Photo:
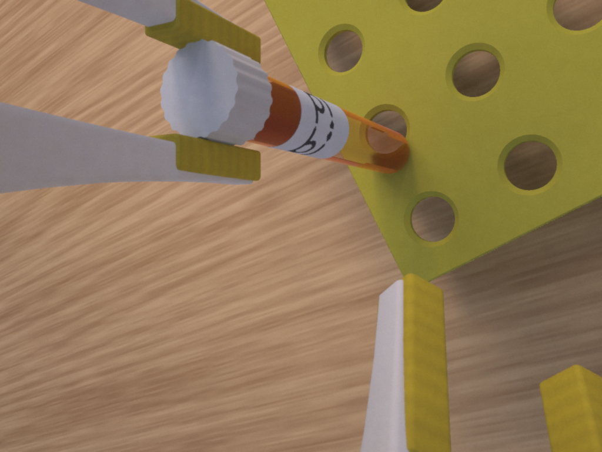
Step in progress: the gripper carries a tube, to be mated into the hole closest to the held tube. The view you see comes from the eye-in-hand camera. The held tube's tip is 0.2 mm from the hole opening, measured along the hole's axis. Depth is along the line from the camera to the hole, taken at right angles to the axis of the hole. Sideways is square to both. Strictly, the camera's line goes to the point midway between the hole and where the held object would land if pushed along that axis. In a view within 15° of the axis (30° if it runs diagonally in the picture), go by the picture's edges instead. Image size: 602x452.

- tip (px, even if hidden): [390, 152]
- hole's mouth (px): [384, 131]
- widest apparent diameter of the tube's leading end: 39 px
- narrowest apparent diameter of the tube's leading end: 36 px
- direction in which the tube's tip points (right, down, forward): [0.48, 0.00, 0.88]
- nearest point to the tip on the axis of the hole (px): [383, 130]
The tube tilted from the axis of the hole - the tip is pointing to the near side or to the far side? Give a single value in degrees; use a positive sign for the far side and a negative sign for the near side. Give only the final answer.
0
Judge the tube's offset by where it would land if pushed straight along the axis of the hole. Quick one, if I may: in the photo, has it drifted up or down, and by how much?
Down, 6 mm
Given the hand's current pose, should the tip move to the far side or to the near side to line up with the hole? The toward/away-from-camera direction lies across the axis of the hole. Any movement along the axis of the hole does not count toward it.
far side
